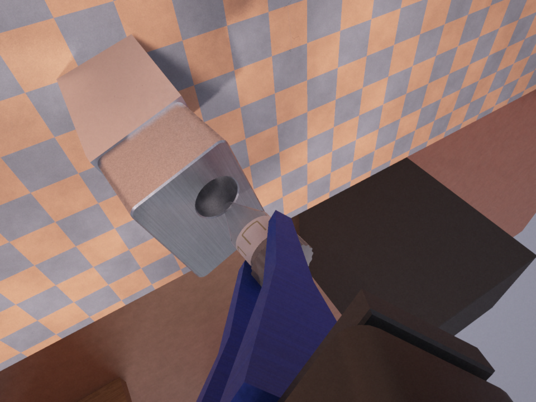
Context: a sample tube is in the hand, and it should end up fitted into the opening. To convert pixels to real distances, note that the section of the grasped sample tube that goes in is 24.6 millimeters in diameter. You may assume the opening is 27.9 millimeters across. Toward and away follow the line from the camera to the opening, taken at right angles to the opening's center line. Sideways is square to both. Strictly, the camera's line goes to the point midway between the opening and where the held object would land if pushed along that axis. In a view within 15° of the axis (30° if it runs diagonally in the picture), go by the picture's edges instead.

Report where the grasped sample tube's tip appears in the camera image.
(228, 206)
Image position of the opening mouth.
(217, 198)
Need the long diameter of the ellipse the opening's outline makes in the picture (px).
49
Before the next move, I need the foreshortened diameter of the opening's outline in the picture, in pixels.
32
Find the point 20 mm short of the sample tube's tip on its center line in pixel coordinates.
(248, 227)
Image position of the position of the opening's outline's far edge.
(228, 209)
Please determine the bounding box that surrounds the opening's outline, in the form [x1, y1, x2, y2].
[196, 177, 238, 217]
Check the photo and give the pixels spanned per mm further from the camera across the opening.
1.2
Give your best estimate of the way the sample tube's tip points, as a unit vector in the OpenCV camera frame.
[-0.60, -0.55, 0.58]
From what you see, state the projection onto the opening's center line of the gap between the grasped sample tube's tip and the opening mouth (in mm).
8
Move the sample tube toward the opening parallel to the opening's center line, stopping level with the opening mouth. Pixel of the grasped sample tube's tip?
(221, 198)
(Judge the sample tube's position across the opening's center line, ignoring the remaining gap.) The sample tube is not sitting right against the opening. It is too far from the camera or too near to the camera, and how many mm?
Too far from the camera, by 2 mm.
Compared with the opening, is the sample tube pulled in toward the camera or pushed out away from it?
Pushed out
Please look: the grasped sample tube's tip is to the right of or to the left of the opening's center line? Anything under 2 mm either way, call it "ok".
ok
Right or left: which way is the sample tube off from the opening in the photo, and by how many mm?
Right, 1 mm
